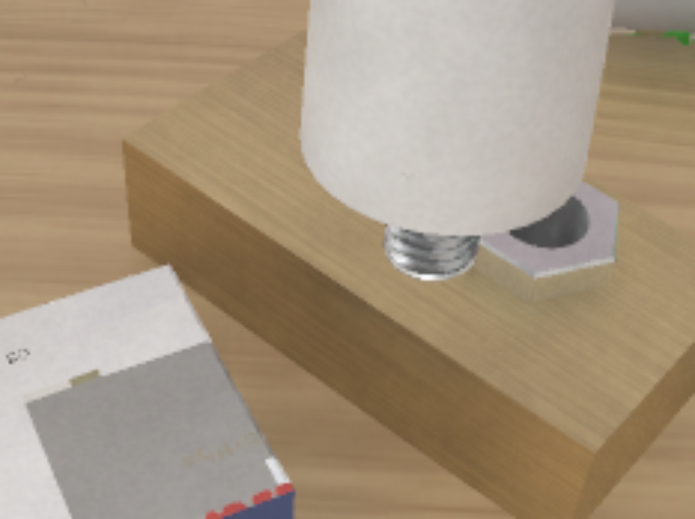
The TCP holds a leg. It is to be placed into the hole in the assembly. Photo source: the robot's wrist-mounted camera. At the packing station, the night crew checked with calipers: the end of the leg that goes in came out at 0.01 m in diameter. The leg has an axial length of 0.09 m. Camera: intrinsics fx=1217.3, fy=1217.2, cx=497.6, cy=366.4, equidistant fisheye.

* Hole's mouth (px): (542, 214)
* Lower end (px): (430, 251)
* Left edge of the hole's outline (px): (496, 205)
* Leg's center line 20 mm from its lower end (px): (449, 95)
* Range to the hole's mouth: 14.7 cm
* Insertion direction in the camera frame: [-0.14, 0.64, 0.75]
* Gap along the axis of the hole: 9 mm
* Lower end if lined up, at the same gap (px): (556, 157)
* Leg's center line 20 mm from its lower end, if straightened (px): (453, 98)
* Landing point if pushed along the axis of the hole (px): (421, 310)
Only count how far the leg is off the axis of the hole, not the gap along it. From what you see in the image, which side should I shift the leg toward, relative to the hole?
The right
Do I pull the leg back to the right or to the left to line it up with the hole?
right
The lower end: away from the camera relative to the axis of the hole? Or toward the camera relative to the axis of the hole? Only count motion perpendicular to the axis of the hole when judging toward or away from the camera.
Toward
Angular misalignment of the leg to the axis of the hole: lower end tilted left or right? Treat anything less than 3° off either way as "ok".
ok
